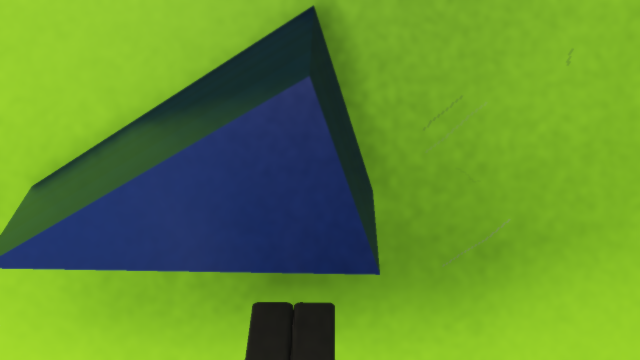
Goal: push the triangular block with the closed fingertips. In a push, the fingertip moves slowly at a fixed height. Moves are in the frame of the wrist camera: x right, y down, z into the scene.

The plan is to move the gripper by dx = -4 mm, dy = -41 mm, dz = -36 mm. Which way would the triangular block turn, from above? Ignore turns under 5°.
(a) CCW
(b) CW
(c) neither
a
